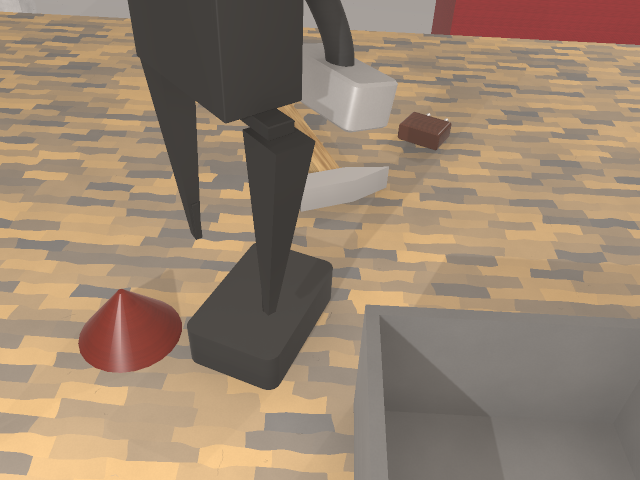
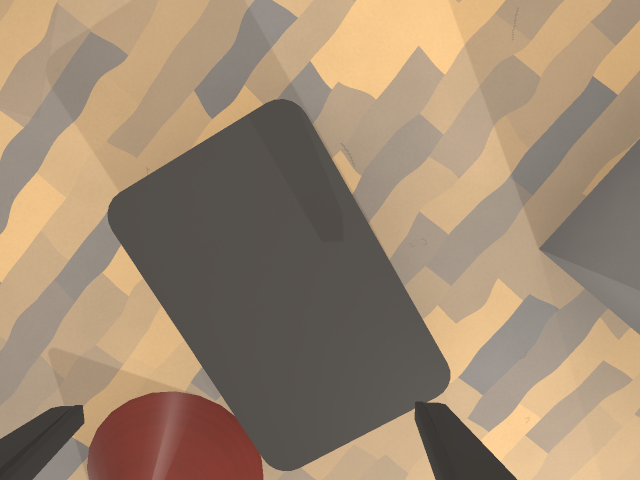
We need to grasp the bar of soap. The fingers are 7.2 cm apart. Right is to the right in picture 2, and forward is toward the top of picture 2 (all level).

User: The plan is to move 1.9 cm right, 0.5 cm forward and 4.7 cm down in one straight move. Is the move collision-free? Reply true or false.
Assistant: false
